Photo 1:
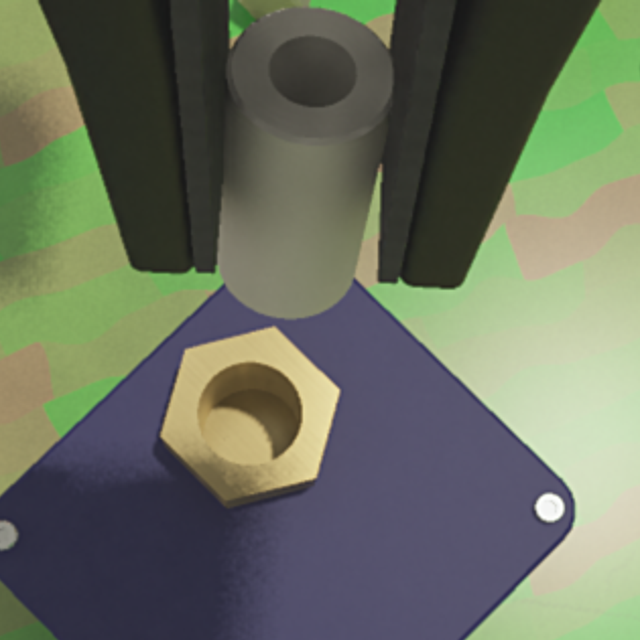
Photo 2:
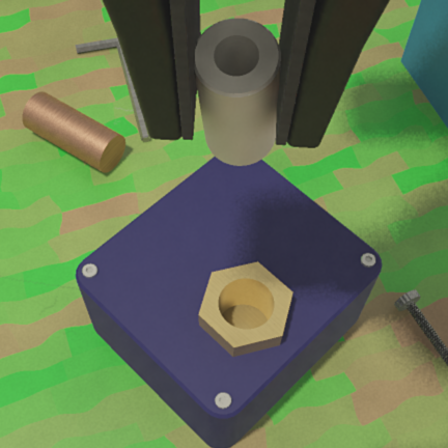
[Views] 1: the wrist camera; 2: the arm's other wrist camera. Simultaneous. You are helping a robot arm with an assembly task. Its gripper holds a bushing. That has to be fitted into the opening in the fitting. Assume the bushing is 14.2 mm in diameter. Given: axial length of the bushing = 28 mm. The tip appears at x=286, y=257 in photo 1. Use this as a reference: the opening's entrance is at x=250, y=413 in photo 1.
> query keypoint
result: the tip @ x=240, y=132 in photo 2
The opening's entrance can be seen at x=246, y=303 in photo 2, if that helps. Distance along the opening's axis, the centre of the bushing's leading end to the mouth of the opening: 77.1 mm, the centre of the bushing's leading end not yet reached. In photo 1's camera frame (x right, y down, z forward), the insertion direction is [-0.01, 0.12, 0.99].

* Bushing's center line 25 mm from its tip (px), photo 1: x=309, y=93
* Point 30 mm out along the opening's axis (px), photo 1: x=246, y=365
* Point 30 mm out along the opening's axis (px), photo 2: x=252, y=253
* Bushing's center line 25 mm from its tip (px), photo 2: x=237, y=64
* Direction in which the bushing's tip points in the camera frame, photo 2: [0.03, 0.24, 0.97]
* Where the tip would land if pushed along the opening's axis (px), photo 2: x=229, y=300
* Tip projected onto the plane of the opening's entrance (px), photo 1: x=281, y=419
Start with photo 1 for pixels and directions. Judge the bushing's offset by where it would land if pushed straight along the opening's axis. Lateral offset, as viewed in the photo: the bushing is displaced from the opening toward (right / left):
Right
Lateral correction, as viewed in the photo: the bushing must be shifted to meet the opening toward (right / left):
Left
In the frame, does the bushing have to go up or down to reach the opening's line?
It has to go up in the frame.
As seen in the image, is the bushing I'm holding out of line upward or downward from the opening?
downward
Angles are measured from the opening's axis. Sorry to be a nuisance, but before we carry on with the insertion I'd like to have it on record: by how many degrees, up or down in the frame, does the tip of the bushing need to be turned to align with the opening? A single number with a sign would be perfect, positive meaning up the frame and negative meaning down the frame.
+14°
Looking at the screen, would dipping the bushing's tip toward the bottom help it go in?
No
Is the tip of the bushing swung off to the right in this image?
No.
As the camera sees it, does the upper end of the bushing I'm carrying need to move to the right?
No
